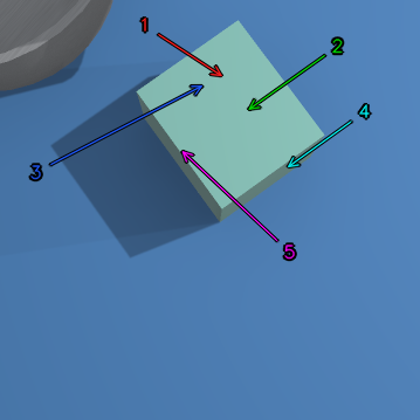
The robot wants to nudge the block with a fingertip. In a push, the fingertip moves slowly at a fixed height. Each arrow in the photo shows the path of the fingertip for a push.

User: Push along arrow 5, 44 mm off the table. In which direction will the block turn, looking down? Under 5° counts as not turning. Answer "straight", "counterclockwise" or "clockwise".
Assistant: clockwise
